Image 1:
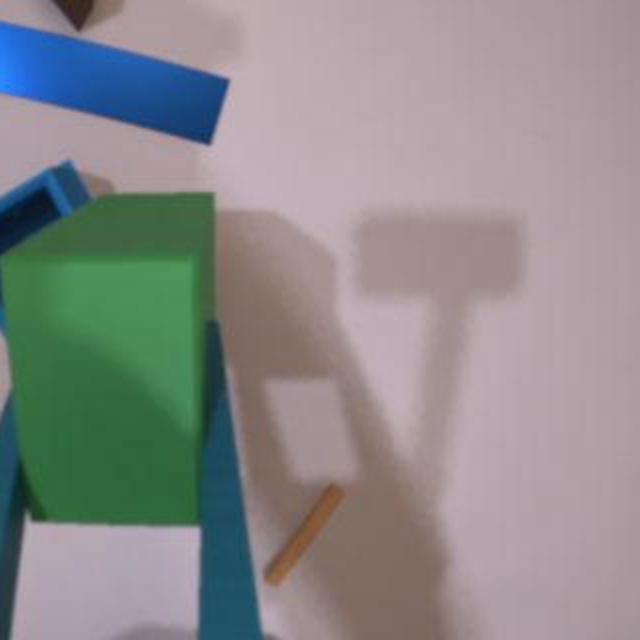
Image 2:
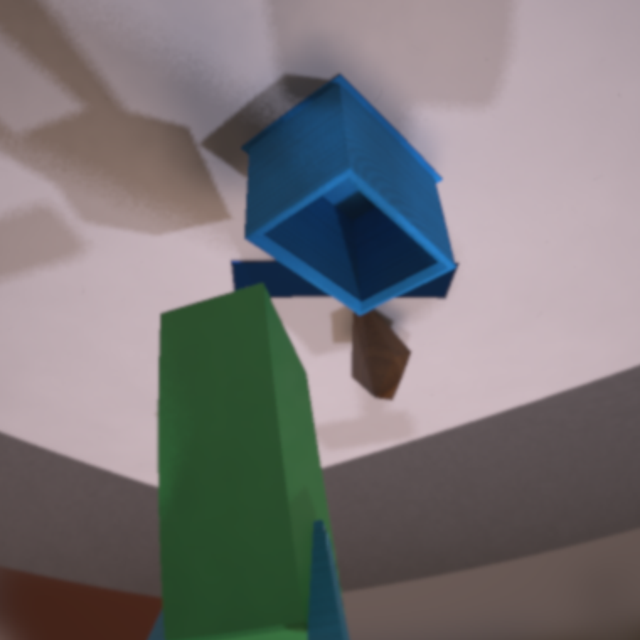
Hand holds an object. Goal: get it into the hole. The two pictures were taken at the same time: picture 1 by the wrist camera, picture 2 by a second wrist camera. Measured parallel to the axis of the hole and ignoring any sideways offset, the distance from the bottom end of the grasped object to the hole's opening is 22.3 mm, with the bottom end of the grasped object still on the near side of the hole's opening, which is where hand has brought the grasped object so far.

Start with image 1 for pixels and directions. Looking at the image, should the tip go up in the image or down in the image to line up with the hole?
Down
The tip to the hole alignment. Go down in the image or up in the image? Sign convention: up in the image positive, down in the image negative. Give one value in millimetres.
-3.2
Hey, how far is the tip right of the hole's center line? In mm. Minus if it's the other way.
36.0
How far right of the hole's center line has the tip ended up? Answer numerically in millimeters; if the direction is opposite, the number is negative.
36.0
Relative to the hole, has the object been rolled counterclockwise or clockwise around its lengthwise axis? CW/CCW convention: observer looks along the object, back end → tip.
Clockwise
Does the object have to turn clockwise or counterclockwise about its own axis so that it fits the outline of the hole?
Counterclockwise
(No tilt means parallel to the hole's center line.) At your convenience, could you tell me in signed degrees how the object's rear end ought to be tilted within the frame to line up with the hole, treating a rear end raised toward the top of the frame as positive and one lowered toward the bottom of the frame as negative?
+3°
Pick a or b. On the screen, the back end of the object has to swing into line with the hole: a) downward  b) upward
b
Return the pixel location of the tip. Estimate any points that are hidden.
[160, 275]
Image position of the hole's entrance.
[38, 278]
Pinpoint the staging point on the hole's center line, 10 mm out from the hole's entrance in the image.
[32, 283]
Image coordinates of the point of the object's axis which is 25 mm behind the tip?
[149, 300]
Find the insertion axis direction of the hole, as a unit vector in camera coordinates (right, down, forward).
[-0.11, -0.26, 0.96]
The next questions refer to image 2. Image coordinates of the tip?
[239, 342]
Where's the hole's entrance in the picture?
[355, 253]
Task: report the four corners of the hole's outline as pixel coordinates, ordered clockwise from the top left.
[262, 239], [347, 184], [440, 267], [361, 307]
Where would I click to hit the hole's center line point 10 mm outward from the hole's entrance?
[358, 279]
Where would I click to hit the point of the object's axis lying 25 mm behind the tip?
[244, 418]
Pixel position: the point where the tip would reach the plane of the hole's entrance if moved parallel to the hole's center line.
[241, 281]
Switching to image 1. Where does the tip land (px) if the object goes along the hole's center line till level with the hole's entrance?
[160, 263]
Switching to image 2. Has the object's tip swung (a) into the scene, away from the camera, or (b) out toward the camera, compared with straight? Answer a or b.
a
